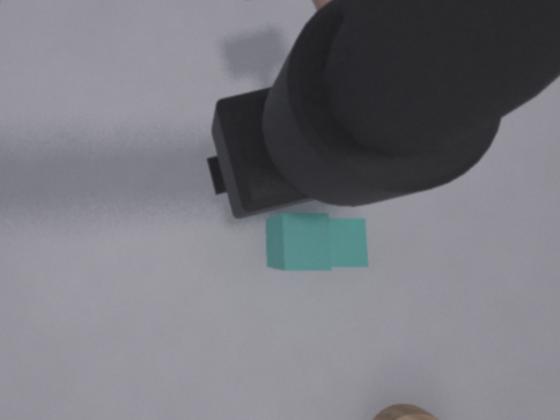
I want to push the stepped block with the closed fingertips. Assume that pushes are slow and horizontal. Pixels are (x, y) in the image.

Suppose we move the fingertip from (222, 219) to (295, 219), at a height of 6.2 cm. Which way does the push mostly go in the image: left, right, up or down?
right

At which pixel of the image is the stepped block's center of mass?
(304, 242)

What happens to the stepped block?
It slides, and turns clockwise by about 15° (seen from above).
